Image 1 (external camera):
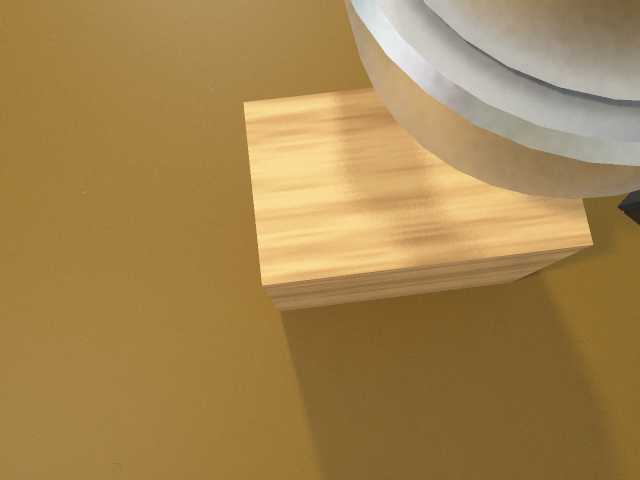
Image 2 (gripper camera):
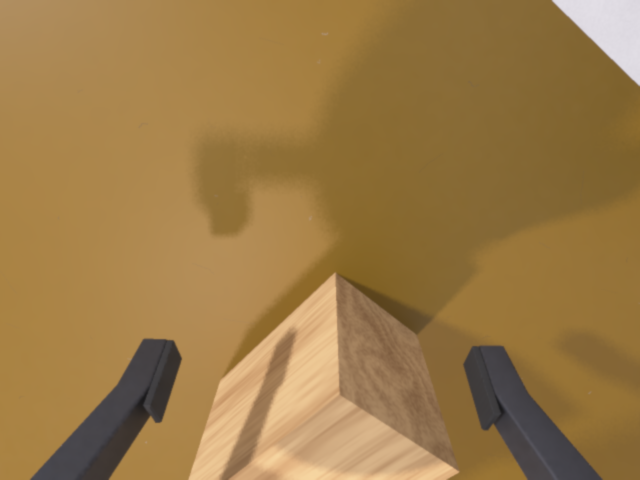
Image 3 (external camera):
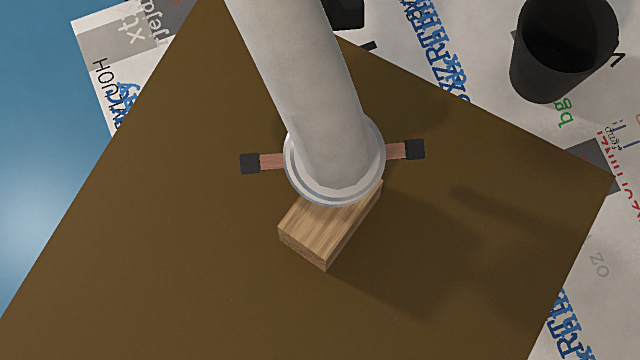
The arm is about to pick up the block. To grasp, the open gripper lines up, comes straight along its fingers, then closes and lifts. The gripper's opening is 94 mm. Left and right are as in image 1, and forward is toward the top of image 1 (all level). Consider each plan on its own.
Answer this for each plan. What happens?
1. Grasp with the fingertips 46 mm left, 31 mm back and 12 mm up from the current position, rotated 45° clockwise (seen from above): It's held firmly, and lifts cleanly.
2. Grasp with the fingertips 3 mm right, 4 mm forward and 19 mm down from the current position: It slips out as the fingers close.
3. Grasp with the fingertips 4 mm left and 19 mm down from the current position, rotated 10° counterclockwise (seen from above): It slips out as the fingers close.
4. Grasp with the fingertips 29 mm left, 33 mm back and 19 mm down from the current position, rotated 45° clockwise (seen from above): It's held firmly, and lifts cleanly.
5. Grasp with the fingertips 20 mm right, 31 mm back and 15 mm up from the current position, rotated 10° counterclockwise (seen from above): A finger hits the block on the way in.
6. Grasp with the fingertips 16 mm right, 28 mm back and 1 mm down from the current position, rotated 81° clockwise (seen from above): It slips out as the fingers close.
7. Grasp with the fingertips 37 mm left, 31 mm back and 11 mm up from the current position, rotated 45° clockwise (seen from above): It's held firmly, and lifts cleanly.
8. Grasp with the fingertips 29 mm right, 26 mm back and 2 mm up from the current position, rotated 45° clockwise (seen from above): The fingers miss it, and close on air.
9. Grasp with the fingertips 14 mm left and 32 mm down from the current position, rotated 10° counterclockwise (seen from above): It slips out as the fingers close.
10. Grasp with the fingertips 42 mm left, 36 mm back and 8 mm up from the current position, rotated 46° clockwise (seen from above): It's held firmly, and lifts cleanly.
